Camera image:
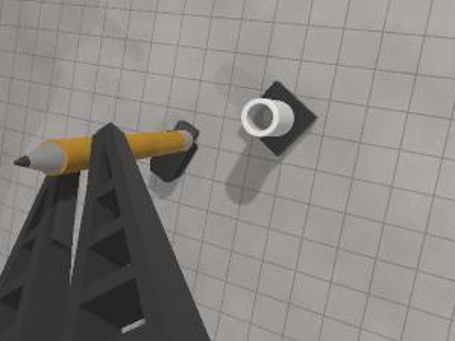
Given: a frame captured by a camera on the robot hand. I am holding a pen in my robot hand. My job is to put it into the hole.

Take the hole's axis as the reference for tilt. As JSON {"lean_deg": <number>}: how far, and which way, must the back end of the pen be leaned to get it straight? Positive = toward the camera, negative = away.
{"lean_deg": -9}
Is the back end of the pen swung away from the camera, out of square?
No
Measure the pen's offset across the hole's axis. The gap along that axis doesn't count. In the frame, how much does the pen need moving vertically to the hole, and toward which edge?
10.6 mm, toward the top edge
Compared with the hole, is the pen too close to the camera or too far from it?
Too far
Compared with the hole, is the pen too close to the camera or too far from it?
Too far
